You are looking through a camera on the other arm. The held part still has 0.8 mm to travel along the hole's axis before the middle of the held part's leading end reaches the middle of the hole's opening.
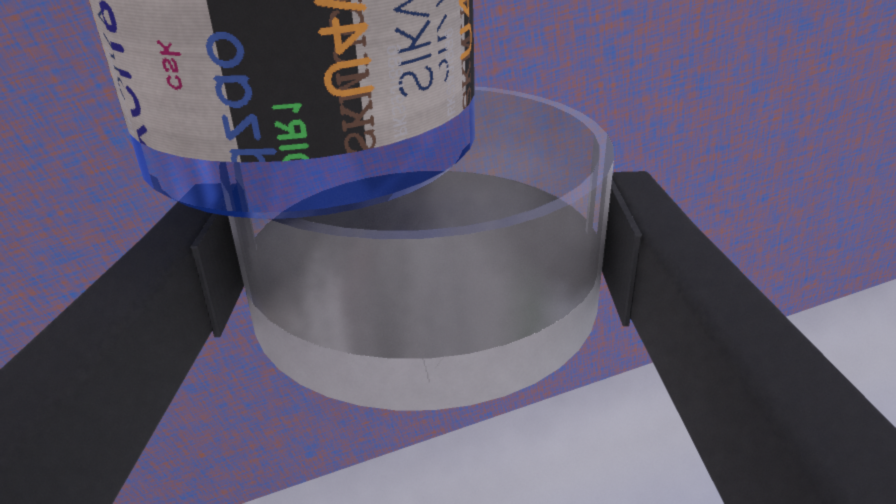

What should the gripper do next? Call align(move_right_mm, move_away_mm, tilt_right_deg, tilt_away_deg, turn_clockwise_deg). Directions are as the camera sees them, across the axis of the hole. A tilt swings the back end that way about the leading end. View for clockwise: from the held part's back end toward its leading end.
align(17.2, 0.7, 1, 0, 0)
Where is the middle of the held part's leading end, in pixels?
(314, 148)
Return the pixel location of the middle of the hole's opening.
(417, 143)
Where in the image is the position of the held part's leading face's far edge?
(318, 101)
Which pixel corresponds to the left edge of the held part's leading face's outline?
(161, 161)
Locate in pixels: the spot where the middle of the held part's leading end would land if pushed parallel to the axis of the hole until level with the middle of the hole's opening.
(315, 152)
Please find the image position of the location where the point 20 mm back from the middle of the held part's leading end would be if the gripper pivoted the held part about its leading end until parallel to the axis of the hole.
(297, 23)
